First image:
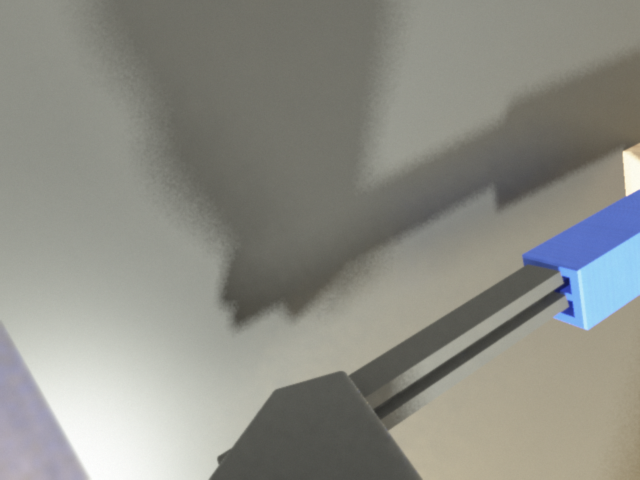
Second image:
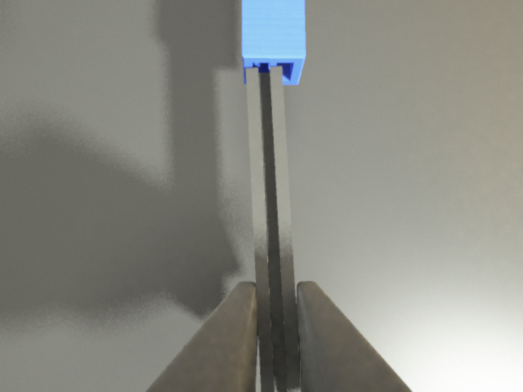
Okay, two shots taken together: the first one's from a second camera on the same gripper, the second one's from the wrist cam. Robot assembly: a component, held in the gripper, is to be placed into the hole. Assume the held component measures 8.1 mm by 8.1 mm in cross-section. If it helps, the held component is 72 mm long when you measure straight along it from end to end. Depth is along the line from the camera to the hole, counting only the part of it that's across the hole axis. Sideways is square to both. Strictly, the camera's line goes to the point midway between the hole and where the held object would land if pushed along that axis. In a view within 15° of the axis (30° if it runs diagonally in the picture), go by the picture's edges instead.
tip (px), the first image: (548, 284)
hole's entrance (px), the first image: (552, 291)
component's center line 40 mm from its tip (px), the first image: (393, 385)
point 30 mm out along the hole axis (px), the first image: (440, 360)
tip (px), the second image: (264, 74)
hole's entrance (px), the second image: (272, 72)
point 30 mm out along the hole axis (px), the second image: (273, 199)
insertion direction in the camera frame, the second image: [-0.01, -0.99, 0.14]
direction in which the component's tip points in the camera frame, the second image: [-0.05, -0.99, 0.12]
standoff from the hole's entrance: 0 mm
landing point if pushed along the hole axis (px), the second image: (264, 72)
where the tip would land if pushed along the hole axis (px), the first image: (549, 283)
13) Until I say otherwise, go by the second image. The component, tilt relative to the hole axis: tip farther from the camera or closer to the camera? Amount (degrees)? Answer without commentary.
closer, 1 degree
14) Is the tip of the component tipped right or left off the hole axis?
left
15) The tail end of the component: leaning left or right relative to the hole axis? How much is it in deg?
right, 2 degrees
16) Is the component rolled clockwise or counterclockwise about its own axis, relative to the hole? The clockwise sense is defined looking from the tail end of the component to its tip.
counterclockwise
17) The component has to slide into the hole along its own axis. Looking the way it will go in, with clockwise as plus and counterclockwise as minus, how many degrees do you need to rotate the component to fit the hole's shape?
+3°
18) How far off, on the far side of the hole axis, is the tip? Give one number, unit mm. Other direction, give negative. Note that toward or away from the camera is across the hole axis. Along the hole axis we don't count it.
0
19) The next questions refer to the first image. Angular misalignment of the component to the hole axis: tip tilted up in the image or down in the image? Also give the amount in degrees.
up, 1 degree
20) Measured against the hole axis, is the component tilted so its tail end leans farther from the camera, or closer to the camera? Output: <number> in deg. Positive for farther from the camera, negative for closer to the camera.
2
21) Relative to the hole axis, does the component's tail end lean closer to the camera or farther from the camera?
farther
